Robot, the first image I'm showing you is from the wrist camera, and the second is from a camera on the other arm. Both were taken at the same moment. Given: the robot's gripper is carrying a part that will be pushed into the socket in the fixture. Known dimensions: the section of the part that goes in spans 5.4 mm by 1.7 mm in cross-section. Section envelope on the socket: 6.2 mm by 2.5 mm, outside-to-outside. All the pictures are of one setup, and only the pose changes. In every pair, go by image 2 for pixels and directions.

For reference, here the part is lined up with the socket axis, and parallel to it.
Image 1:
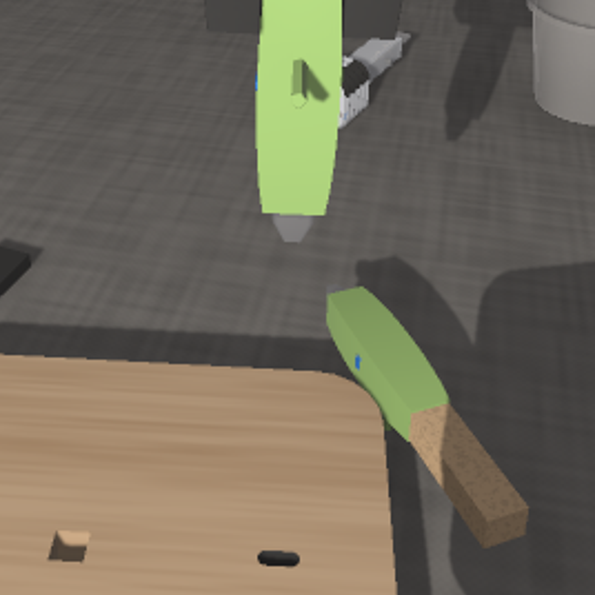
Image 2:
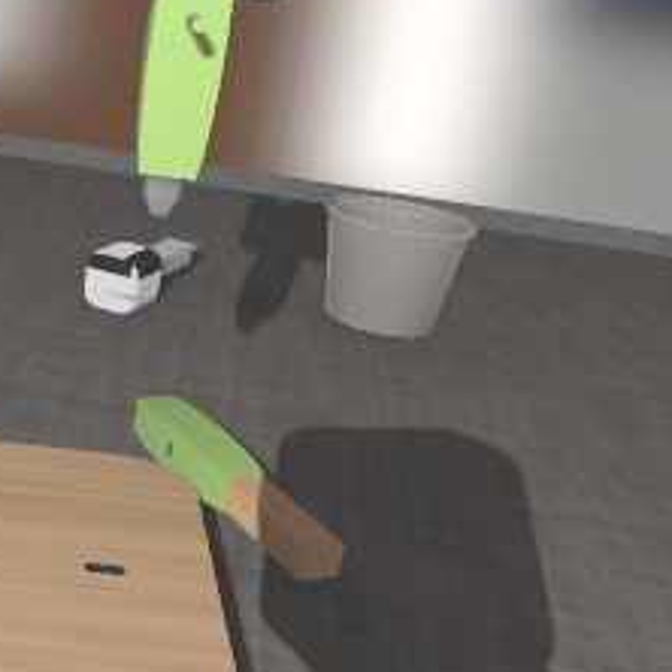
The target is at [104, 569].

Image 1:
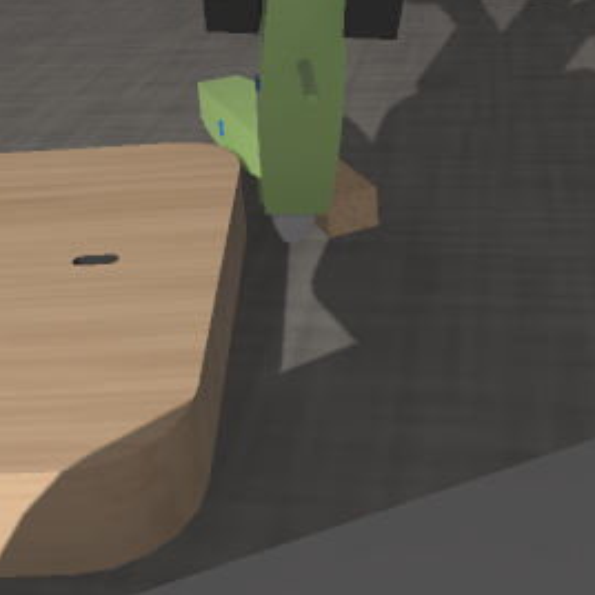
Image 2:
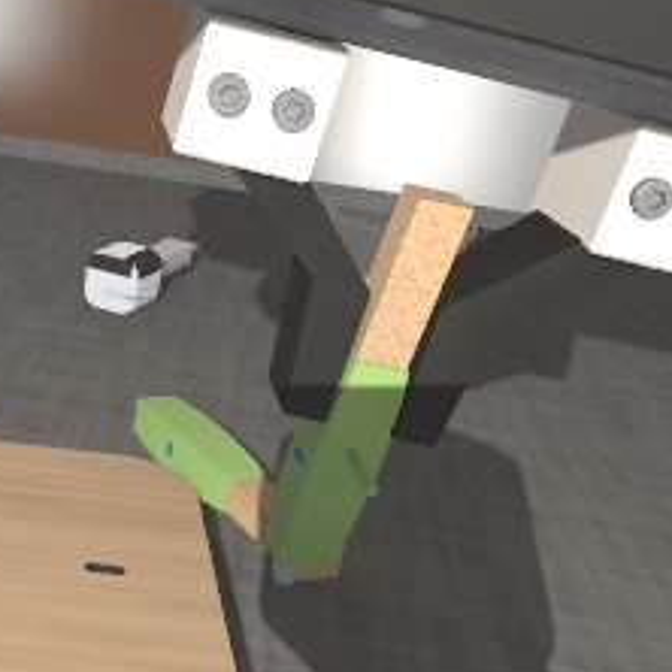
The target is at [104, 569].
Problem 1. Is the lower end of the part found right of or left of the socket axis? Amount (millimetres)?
Right, 26.6 mm
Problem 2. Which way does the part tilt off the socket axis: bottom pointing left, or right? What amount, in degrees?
Left, 8°
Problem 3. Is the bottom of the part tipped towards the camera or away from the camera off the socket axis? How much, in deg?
Away, 5°
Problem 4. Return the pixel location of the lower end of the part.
[282, 582]
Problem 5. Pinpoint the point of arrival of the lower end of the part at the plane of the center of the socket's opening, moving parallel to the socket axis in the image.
[279, 597]

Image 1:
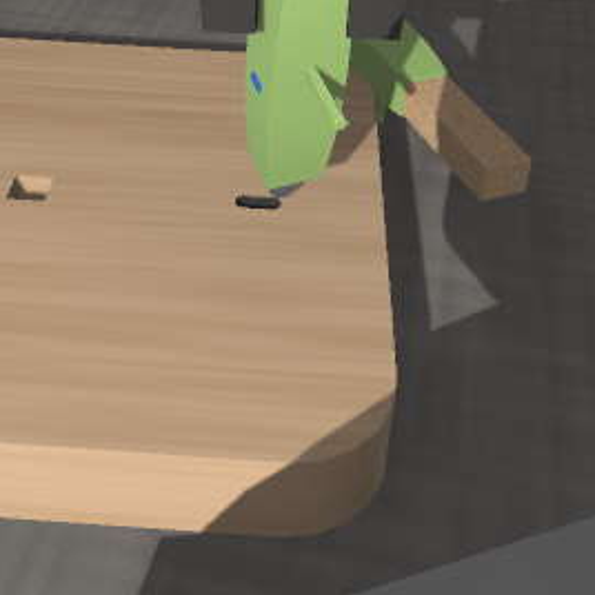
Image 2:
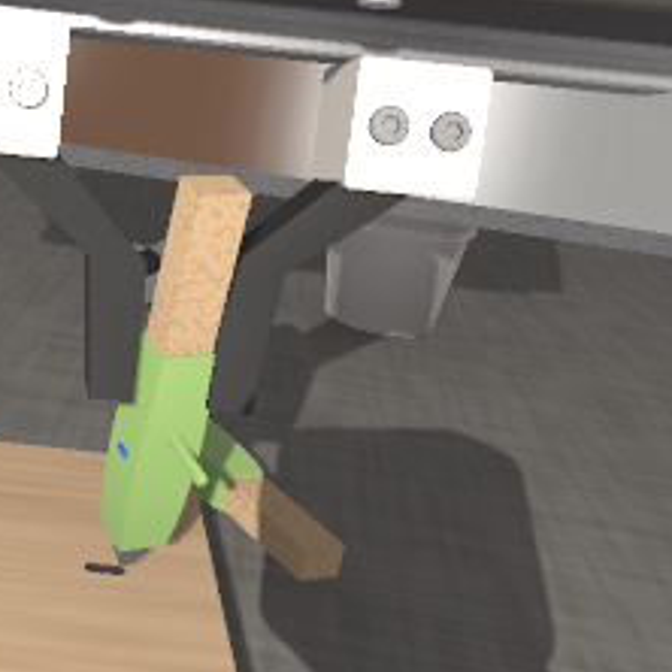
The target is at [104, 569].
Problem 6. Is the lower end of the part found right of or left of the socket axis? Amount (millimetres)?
Right, 3.1 mm
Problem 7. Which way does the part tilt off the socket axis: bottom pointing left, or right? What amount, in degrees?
Left, 3°
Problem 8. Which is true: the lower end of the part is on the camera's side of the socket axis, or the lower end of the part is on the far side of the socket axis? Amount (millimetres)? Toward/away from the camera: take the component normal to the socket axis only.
Far side, 0.6 mm
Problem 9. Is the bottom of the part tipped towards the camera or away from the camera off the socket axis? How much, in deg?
Away, 11°
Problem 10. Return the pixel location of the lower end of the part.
[126, 563]
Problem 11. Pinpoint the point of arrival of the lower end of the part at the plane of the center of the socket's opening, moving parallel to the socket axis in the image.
[125, 570]

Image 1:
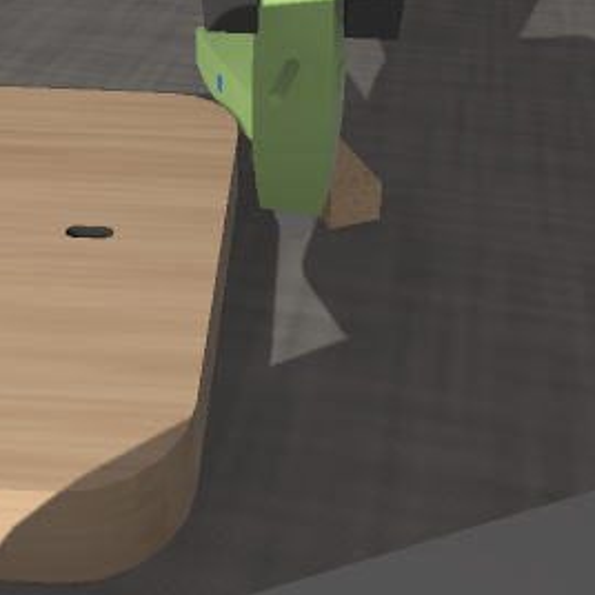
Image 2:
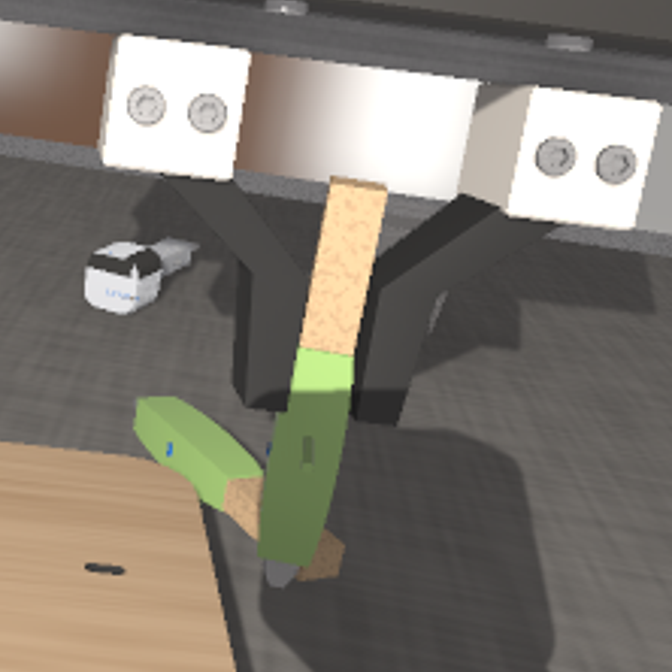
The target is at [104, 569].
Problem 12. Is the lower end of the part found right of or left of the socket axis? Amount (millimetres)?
Right, 26.0 mm
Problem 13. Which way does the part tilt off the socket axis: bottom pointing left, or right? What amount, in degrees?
0°
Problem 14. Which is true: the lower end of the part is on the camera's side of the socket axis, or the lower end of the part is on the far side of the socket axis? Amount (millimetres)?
Far side, 5.6 mm
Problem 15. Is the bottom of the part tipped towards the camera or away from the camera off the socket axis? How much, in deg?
Away, 1°
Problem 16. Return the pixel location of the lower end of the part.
[276, 585]
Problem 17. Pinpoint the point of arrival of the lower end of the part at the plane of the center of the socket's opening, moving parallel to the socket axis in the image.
[276, 586]

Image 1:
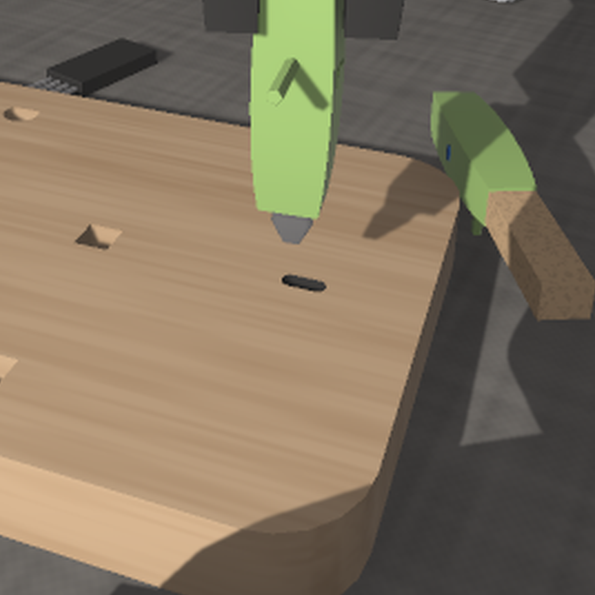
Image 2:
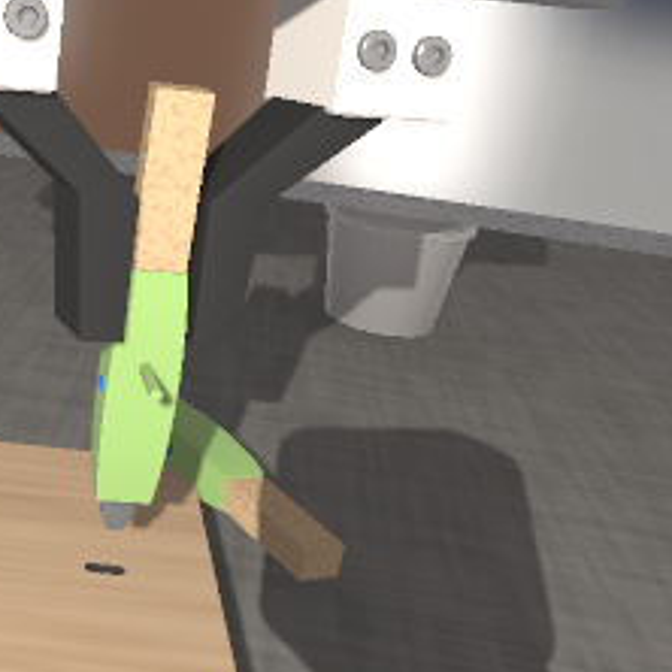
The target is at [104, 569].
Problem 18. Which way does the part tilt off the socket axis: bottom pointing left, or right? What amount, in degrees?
0°
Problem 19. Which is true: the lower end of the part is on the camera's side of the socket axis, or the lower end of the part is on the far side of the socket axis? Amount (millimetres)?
Camera's side, 6.6 mm
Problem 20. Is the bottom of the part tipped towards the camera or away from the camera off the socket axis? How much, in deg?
0°
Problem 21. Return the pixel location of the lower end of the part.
[114, 528]
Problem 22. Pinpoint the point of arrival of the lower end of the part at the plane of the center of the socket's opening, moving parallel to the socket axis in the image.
[104, 592]

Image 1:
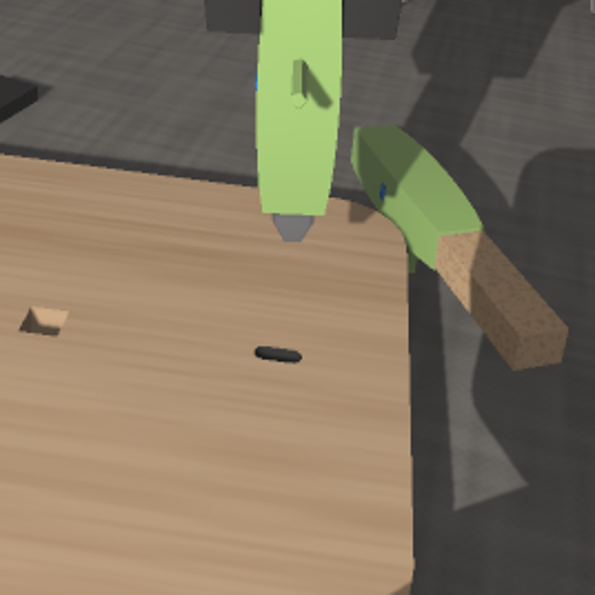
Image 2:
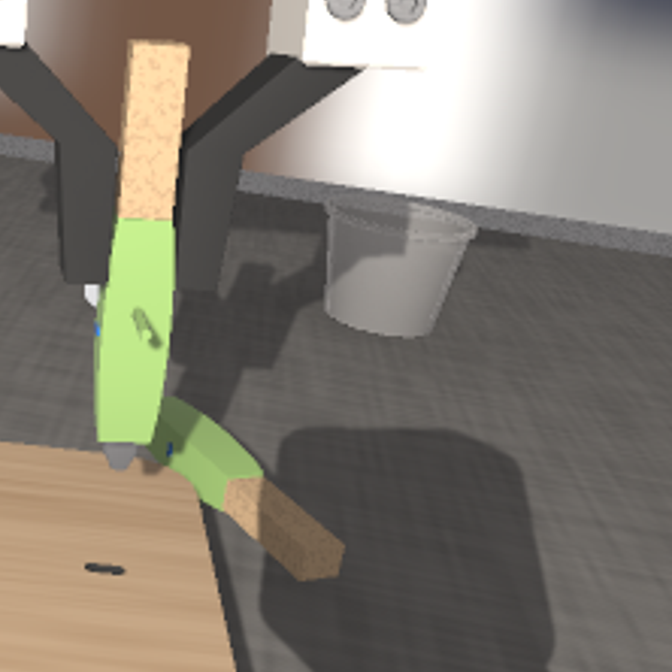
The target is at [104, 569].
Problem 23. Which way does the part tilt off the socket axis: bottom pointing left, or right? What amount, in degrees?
Right, 3°
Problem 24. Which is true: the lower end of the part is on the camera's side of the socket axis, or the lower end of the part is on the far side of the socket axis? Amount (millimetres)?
Far side, 3.6 mm
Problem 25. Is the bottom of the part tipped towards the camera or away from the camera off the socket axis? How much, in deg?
Away, 1°
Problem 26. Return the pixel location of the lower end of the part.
[118, 468]
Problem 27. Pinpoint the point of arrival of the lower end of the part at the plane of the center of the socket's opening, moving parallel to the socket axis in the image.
[105, 556]
